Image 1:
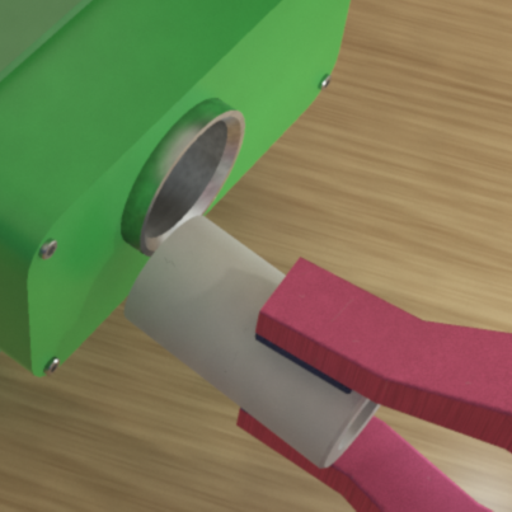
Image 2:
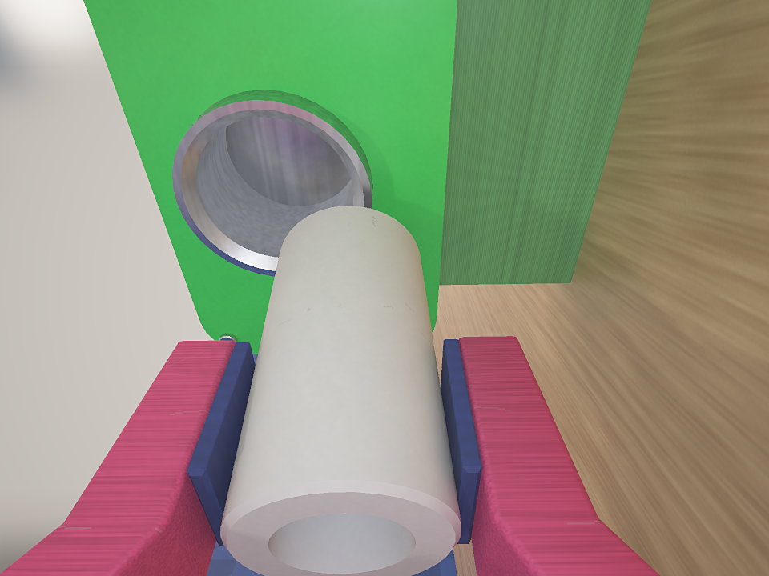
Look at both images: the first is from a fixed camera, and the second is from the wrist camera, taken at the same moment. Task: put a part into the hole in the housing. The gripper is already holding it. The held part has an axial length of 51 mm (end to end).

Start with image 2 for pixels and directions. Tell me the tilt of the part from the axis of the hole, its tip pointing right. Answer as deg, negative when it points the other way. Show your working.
Tip at x=350, y=266
50 mm back along its center line: x=343, y=535
If it were straight, that would be at x=324, y=531
The difference has a component of 19.2 px right
At about 8.67 px/mm, that's 19.2 / 8.67 = 2.2 mm
Its back end leans asin(2.2 / 50) = 3° that way, so its tip points left
Final answer: -3
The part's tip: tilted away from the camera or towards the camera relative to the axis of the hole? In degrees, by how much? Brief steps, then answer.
If it were straight, the part would be seen about 37° from end-on
It's seen about 38° from end-on
Its back end leans 38 - 37 = 1° away from the camera, so its tip points towards the camera
Final answer: Towards, 1°
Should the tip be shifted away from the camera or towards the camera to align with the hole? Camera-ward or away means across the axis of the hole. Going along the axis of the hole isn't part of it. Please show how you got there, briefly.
Image 2: tip at x=350, y=266, hole at x=273, y=200
Image 1: tip at x=165, y=268, hole at x=193, y=184
Let g be the gap along the axis, d the offset away from image 2's camera, and s the offset to the right in image 2
s ≈ 16.5 mm
In image 2 it looks 6.5 mm out along the axis: 0.52 g + 0.84 d - 0.15 s = 6.5
In image 1 it looks 4.8 mm out along the axis: 0.95 g - 0.24 d + 0.21 s = 4.8
Solving: g = 3.5 mm, d = 8.5 mm
Final answer: Towards
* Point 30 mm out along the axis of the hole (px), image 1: x=312, y=262
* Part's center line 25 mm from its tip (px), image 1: x=259, y=338
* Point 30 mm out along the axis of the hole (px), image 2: x=233, y=309
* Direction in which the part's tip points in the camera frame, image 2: [-0.04, -0.65, 0.76]
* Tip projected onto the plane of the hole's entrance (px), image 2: x=351, y=256
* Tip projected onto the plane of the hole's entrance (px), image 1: x=152, y=259
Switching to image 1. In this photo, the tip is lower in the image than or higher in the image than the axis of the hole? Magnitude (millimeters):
Lower, 17.8 mm
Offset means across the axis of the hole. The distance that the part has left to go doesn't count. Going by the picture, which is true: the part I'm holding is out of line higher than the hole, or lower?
lower
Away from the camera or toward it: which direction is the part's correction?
Toward the camera.
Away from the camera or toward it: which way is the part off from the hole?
away
